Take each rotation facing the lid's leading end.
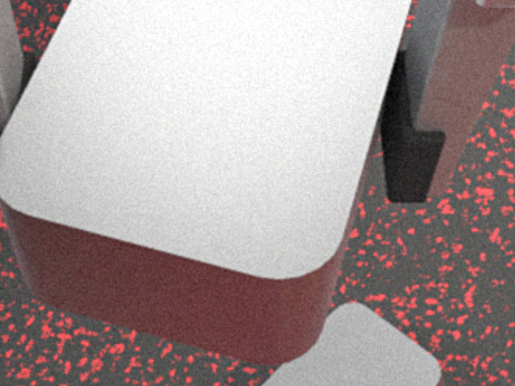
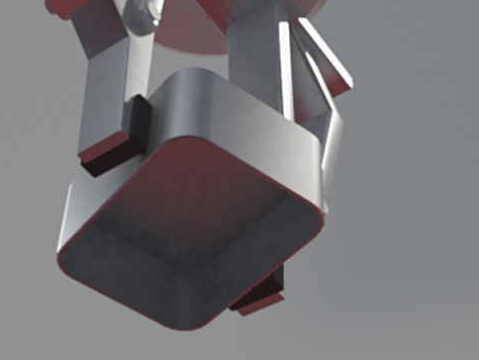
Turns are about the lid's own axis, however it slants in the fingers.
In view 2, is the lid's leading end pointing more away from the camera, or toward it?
toward
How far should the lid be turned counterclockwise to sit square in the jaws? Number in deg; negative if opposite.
-17
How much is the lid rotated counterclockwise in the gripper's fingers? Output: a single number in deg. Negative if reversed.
+17
